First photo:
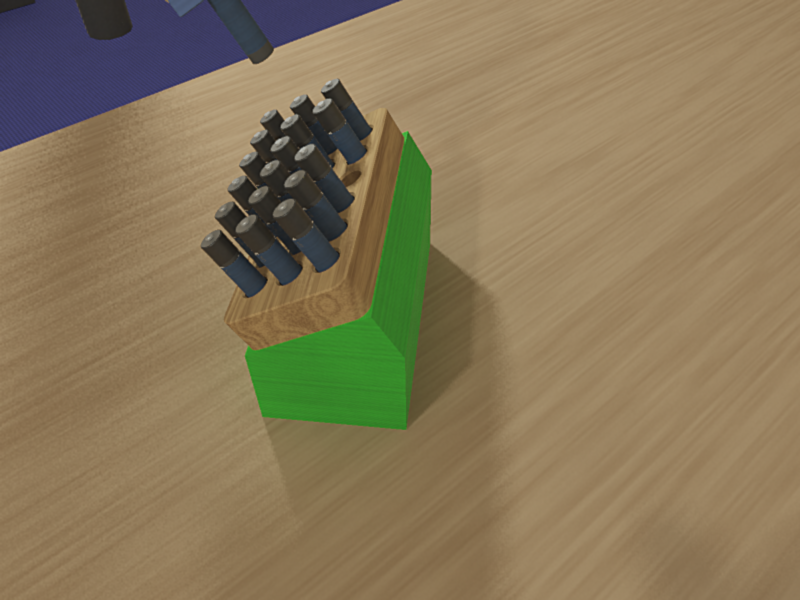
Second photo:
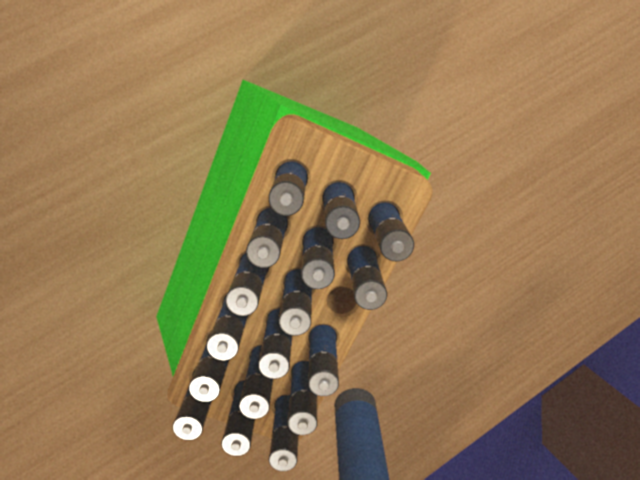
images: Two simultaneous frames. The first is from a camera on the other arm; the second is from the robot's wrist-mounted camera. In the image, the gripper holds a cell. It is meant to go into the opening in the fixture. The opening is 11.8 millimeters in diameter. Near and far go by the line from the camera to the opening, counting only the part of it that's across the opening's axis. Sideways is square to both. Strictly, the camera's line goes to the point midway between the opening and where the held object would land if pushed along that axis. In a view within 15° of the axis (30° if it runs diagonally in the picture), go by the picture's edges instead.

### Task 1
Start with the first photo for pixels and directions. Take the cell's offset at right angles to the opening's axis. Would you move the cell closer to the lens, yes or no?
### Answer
Yes

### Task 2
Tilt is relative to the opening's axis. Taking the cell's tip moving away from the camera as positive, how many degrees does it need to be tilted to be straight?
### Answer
-3°

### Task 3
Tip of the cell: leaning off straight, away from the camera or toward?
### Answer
Away
